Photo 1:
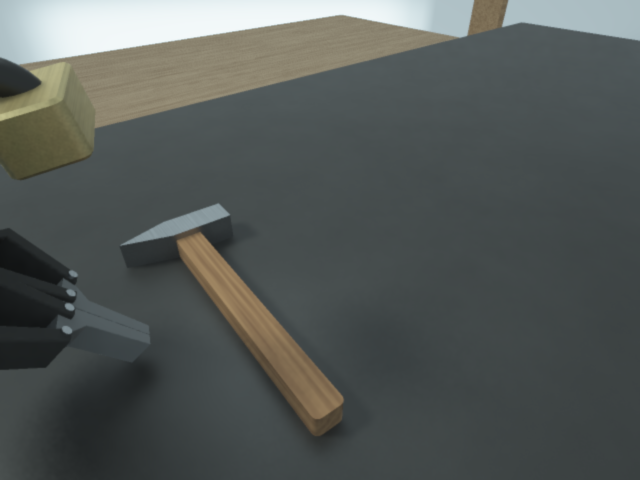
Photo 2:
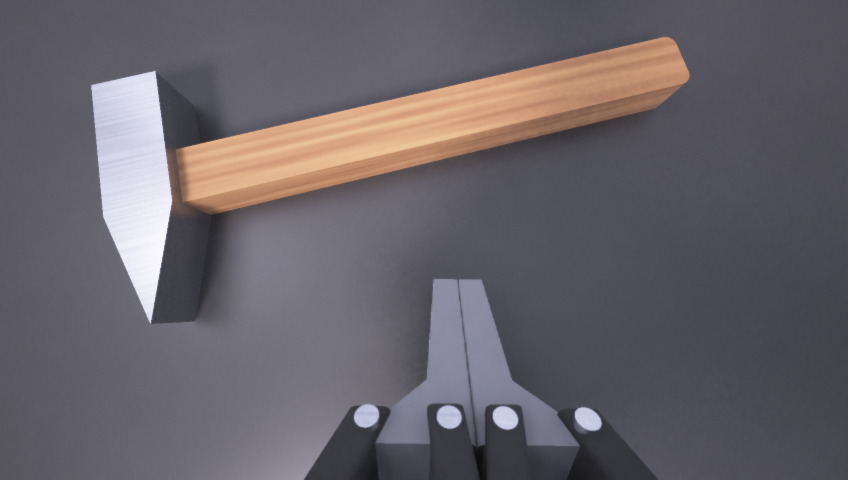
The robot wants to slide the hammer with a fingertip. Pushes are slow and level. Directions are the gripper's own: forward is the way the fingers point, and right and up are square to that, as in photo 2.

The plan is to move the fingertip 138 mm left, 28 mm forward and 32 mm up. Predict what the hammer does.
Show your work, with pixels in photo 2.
The push goes from (456, 300) to (38, 164).
In photo 2, it goes mostly left.
The center of mass is at (194, 173). Projected to the push's height, it's at (189, 170).
The push's line passes below the center of mass.
Pushing left, below the center of mass, turns it clockwise.
Answer: It slides, and turns clockwise by about 55° (seen from above).

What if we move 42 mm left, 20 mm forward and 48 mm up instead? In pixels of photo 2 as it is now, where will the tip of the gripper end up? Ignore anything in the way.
(314, 124)

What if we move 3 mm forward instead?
(455, 293)

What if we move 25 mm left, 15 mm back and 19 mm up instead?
(360, 279)
